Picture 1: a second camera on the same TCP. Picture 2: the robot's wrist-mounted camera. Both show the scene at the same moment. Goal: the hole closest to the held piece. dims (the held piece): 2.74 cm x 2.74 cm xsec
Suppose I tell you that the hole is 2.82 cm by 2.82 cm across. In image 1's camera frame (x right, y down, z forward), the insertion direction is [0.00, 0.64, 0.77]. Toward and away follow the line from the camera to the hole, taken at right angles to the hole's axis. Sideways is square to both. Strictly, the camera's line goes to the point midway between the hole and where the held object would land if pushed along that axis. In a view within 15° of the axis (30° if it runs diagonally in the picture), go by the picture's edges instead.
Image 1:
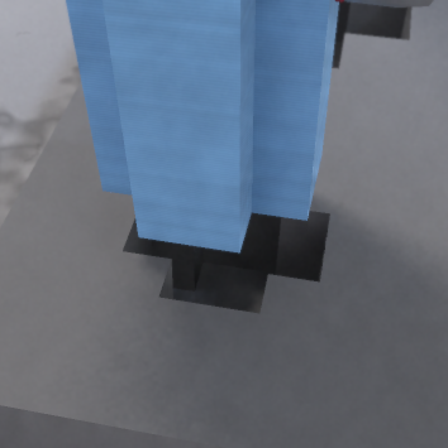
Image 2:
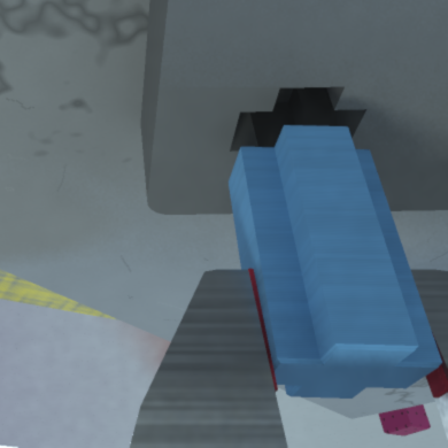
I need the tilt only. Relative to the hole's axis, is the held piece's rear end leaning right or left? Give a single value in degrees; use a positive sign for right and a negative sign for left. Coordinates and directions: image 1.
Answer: -1.9
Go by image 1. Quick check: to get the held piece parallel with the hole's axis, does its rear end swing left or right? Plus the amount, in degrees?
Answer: right, 1.9 degrees
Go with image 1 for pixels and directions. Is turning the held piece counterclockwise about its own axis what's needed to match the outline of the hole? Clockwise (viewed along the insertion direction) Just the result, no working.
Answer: yes
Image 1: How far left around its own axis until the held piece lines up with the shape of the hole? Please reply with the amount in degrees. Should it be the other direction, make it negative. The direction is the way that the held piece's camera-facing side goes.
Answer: -1.7
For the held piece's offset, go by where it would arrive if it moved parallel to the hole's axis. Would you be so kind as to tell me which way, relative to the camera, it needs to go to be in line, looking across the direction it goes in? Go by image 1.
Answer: Toward the camera
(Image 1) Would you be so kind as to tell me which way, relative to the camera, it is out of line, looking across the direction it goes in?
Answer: Away from the camera
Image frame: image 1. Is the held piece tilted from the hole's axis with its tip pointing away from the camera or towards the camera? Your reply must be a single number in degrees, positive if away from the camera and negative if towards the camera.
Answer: 0.8
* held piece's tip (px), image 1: [214, 176]
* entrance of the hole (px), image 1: [228, 232]
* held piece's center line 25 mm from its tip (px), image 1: [208, 4]
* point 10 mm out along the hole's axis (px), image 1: [230, 179]
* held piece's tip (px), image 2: [295, 164]
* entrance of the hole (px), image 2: [295, 131]
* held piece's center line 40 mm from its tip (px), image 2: [337, 338]
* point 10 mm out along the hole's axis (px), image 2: [305, 164]
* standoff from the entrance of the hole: 10 mm
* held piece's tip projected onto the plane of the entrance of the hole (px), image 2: [285, 130]
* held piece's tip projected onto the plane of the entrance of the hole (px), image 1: [213, 228]
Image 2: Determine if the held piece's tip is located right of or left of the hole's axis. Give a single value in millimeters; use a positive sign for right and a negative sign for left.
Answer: -2
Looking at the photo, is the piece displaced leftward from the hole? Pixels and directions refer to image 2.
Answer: Yes
